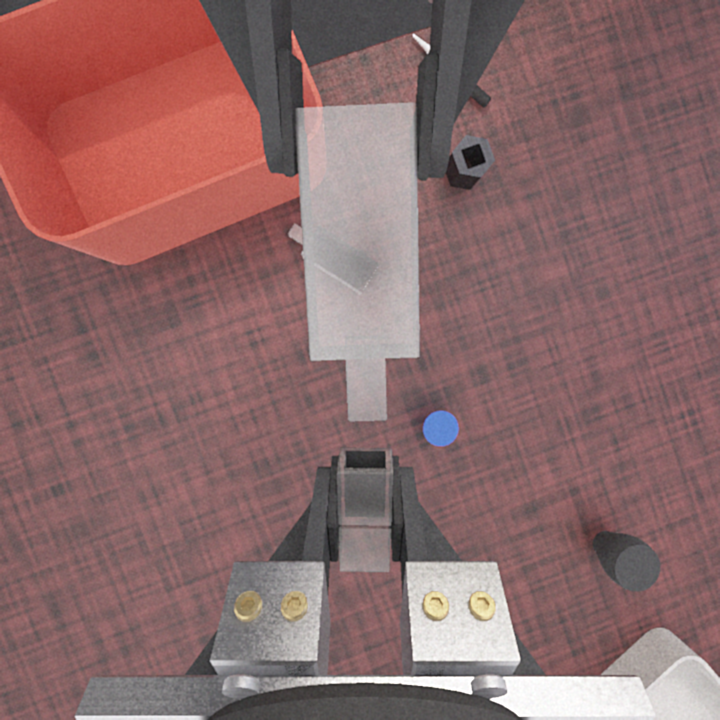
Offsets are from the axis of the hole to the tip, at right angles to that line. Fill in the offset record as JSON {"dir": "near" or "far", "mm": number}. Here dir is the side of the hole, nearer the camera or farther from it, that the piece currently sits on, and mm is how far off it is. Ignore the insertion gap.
{"dir": "far", "mm": 1.4}
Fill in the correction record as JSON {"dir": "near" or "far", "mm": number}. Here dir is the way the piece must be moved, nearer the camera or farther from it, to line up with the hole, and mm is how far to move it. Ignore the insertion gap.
{"dir": "near", "mm": 1.4}
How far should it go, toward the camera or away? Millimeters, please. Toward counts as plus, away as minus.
+1.4 mm
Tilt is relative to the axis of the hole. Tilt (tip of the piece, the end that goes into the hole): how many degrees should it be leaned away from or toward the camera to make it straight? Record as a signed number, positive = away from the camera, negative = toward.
15°
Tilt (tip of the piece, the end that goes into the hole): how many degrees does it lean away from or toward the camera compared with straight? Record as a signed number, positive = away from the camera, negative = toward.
-15°
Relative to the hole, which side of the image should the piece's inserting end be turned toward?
Left
